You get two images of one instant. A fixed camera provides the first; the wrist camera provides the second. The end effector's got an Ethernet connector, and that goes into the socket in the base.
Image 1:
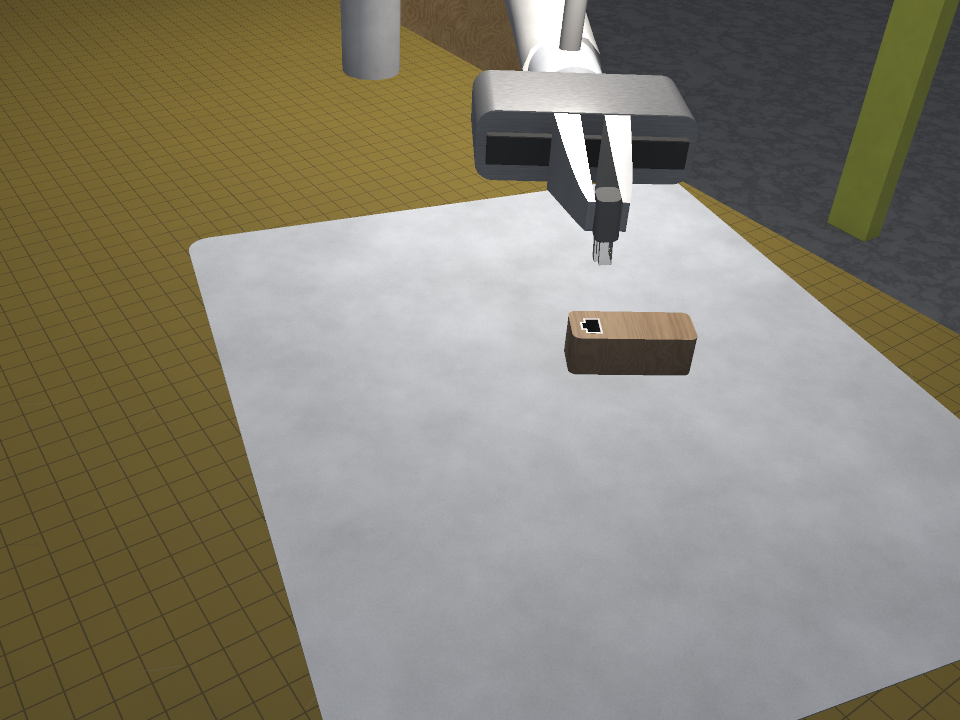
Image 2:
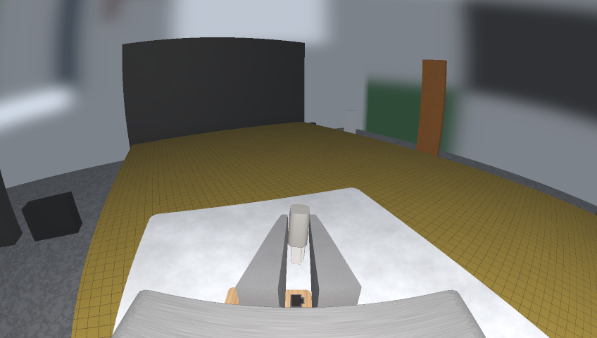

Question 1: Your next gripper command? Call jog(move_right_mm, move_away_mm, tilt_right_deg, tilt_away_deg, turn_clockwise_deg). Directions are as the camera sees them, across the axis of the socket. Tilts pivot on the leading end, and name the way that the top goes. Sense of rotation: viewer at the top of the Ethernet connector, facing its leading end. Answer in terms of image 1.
jog(-0.4, 2.0, 3, 5, 0)
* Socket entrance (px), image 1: [592, 325]
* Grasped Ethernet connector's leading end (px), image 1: [603, 258]
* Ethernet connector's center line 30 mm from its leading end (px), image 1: [607, 210]
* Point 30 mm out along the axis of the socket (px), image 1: [599, 279]
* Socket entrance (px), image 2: [296, 300]
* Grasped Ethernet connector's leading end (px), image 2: [295, 259]
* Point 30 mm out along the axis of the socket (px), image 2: [295, 275]
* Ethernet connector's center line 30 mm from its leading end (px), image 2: [298, 221]
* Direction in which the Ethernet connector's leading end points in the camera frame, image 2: [-0.07, 0.96, 0.26]
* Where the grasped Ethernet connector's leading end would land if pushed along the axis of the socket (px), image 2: [296, 298]
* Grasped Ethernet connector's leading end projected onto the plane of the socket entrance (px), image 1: [593, 328]

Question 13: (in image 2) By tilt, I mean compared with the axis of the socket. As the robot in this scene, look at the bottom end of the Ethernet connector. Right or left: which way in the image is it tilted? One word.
left

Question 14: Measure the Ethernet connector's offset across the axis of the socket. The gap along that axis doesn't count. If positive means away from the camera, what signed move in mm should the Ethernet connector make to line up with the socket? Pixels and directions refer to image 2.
-2 mm
